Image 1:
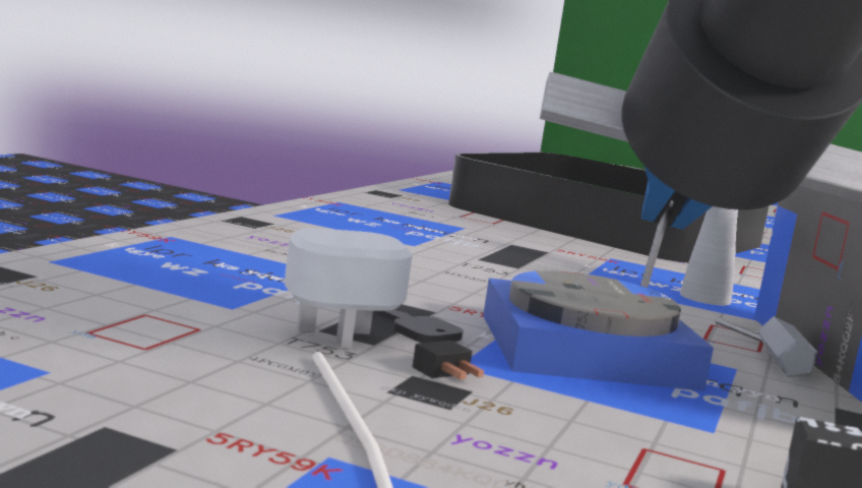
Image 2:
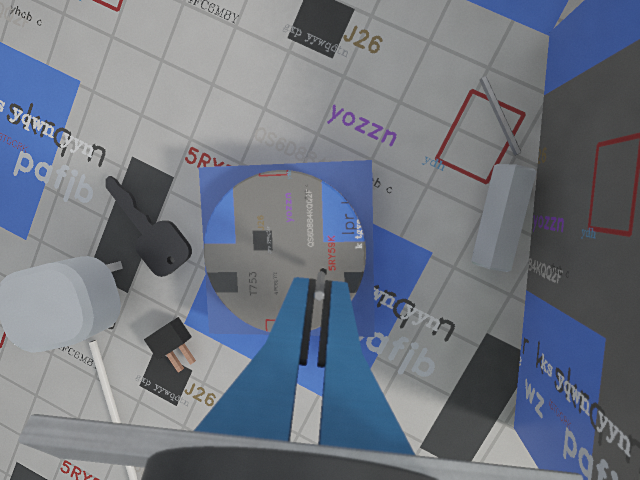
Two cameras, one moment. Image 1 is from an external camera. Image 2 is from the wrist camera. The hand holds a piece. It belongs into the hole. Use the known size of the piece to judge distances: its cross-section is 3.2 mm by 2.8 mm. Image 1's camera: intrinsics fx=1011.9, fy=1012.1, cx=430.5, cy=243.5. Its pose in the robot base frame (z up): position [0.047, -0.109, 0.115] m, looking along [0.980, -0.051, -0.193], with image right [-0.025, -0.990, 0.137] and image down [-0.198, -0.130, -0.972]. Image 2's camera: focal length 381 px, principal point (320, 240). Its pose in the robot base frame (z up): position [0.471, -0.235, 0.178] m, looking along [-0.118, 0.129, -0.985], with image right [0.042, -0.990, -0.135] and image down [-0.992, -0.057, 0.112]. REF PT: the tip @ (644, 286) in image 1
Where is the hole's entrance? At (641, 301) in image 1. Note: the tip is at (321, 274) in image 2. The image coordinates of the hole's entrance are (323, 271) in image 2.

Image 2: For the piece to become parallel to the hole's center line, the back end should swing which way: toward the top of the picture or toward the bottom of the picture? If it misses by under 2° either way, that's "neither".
neither
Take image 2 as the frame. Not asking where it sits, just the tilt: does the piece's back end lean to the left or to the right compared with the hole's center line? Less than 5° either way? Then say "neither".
right
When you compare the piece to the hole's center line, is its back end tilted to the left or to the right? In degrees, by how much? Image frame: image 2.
6.5° right
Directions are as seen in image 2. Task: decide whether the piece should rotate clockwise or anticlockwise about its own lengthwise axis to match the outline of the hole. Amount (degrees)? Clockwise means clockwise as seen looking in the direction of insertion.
Hard to tell from this view: probably between 14.0° clockwise and 17.0° anticlockwise. A closer look or another angle would help.
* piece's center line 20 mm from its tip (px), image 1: (658, 238)
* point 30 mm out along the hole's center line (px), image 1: (654, 228)
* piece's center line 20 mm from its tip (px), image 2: (320, 285)
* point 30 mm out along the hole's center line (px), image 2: (311, 289)
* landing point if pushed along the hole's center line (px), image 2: (323, 271)
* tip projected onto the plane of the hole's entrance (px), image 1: (641, 301)
